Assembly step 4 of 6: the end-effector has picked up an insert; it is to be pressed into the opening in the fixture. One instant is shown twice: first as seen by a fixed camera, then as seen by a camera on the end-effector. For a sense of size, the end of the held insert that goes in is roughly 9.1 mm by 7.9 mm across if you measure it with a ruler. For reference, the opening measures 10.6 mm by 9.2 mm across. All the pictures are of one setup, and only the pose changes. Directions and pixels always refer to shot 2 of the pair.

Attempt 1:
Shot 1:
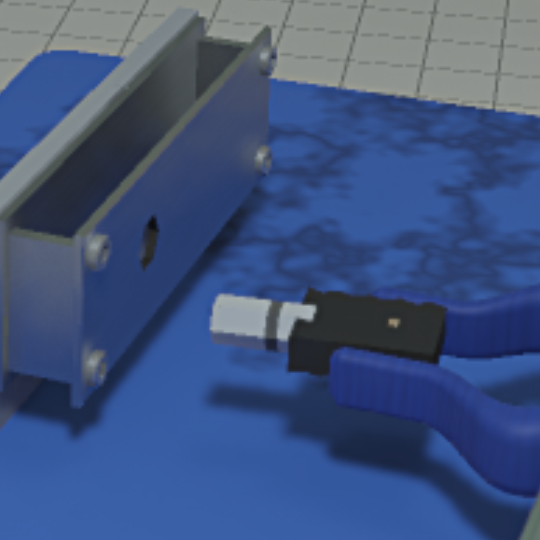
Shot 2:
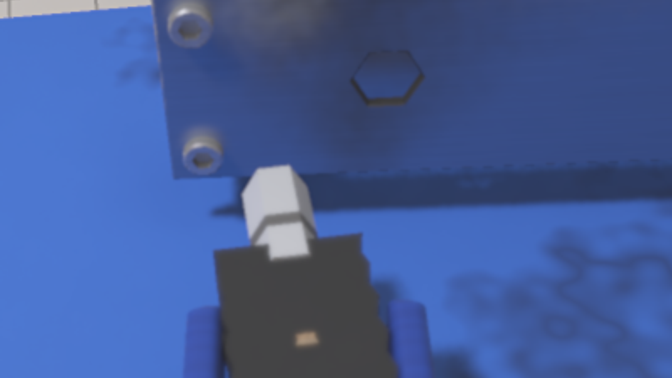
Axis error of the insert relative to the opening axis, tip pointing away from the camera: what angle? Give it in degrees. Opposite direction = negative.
0.1
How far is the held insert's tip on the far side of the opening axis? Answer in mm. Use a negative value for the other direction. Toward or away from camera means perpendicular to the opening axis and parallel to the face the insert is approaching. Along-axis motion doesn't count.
3.0
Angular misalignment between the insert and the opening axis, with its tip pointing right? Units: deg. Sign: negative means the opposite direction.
-6.7
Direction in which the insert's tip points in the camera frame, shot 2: [-0.05, -0.71, 0.71]

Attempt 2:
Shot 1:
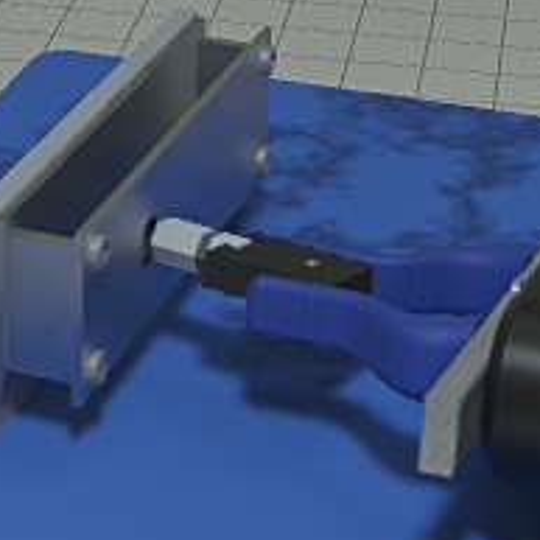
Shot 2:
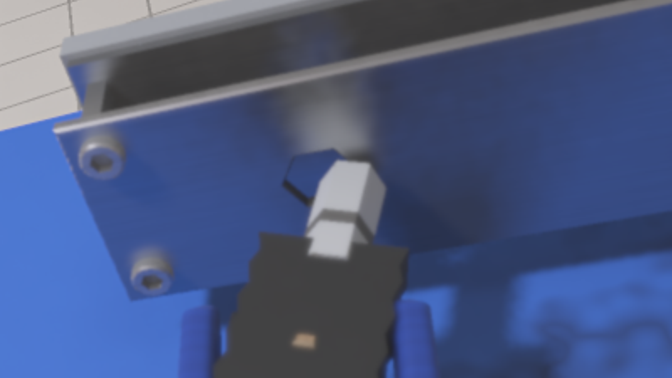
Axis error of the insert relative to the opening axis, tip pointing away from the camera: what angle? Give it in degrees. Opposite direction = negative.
-0.7
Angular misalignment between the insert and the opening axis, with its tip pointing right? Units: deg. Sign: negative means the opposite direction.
12.8
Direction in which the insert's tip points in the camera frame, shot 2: [0.28, -0.72, 0.63]
